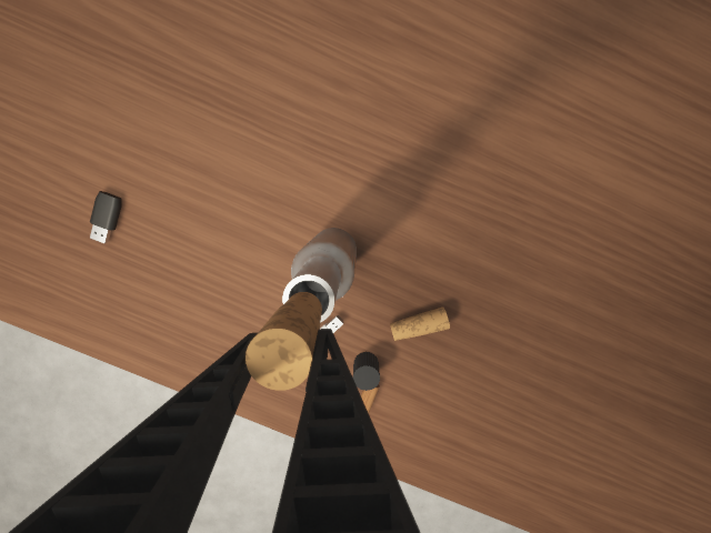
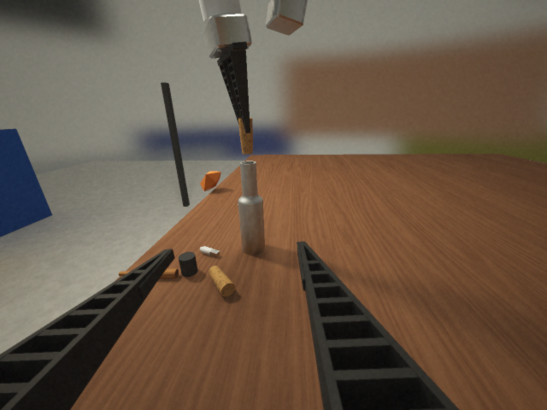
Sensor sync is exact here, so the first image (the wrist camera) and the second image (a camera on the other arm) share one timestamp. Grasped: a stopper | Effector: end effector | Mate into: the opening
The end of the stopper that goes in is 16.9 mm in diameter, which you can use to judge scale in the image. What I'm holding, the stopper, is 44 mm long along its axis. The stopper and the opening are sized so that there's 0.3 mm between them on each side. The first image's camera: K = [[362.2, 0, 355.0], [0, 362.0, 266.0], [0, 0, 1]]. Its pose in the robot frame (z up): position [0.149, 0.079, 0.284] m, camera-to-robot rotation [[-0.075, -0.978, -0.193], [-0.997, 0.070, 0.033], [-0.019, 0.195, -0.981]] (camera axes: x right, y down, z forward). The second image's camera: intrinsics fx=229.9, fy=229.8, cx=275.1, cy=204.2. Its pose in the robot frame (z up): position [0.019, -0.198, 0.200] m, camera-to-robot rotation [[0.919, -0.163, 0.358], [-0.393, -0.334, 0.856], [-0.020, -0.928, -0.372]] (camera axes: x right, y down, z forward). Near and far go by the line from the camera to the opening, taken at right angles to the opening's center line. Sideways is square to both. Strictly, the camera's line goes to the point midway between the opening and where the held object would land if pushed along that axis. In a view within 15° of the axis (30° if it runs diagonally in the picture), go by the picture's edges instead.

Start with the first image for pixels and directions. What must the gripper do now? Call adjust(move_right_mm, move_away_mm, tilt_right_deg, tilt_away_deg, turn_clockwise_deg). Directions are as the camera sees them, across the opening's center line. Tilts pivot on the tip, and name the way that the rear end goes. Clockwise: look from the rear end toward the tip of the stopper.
adjust(0.0, 0.1, 0, 0, 0)
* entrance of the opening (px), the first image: [308, 300]
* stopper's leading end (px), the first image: [303, 309]
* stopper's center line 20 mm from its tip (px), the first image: [294, 327]
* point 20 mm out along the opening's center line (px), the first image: [300, 315]
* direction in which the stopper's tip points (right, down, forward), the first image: [0.01, -0.19, 0.98]
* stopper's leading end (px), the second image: [247, 153]
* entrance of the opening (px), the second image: [248, 162]
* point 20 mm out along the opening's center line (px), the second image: [247, 147]
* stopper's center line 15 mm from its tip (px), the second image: [246, 141]
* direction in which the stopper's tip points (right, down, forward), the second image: [0.01, 0.93, 0.38]
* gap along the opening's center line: 12.5 mm
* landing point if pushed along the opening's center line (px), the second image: [248, 162]
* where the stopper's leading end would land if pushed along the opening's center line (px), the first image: [308, 300]
